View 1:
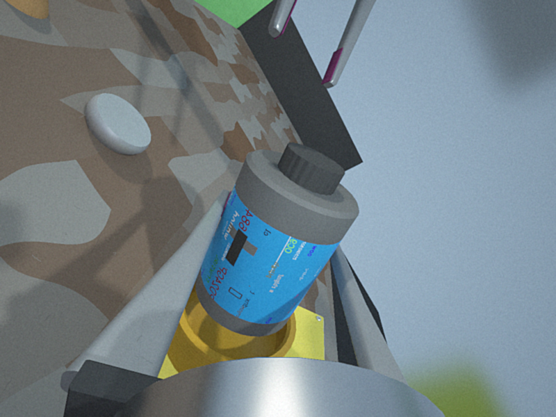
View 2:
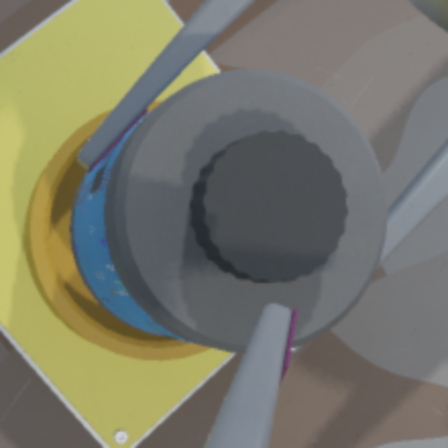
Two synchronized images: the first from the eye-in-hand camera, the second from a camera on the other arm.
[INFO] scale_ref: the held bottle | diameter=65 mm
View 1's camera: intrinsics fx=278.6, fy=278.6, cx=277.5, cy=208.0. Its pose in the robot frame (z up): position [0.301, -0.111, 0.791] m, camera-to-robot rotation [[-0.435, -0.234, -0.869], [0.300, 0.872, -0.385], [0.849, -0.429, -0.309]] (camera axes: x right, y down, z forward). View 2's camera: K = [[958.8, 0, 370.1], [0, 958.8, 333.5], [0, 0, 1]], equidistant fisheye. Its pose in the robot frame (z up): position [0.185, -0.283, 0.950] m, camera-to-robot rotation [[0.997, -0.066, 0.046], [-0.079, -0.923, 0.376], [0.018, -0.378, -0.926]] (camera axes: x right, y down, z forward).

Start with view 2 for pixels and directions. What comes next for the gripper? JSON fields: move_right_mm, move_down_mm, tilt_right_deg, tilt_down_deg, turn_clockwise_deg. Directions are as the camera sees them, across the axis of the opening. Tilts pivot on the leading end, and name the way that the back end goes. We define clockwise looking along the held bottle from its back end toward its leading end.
{"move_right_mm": -1.2, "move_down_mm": -0.6, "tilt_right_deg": 0, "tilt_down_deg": 0, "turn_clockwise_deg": 0}
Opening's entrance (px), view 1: (239, 305)
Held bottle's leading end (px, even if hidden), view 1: (244, 293)
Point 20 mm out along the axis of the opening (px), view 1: (251, 284)
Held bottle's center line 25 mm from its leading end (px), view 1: (259, 265)
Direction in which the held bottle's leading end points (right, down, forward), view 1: [-0.41, 0.81, 0.41]
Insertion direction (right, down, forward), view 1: [-0.42, 0.81, 0.42]
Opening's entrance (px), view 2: (160, 229)
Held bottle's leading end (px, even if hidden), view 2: (172, 229)
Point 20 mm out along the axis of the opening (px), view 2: (174, 226)
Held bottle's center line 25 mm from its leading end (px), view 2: (192, 225)
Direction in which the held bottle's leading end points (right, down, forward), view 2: [-0.42, -0.05, 0.91]
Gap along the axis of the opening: 11.7 mm
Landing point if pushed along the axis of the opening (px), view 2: (164, 231)
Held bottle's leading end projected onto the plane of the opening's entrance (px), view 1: (238, 305)
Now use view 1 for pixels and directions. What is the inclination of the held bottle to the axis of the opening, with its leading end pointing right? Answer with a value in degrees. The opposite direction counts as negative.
0
